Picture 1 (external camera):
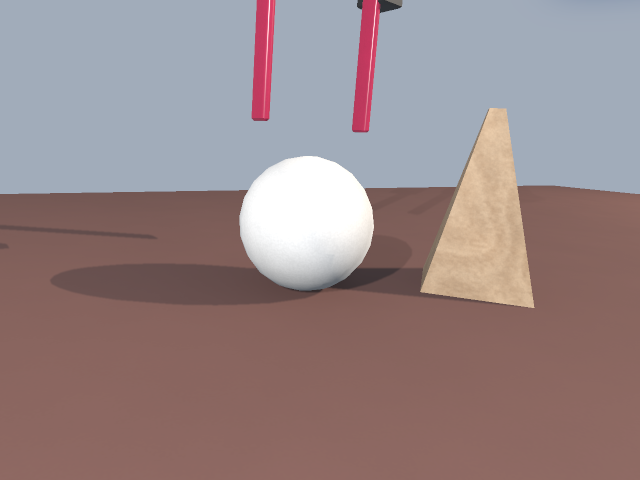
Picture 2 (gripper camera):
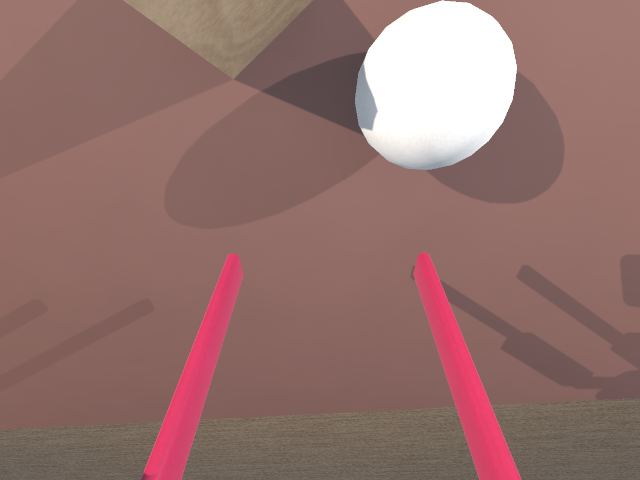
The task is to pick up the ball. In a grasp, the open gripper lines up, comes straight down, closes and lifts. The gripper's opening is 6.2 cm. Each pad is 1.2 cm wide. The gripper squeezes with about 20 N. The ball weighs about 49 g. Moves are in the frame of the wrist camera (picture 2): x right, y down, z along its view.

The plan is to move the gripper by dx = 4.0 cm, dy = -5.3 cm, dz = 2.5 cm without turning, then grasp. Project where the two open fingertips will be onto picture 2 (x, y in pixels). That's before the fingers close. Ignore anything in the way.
(346, 140) and (487, 138)

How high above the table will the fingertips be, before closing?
1.5 cm

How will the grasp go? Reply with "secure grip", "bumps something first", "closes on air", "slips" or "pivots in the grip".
slips
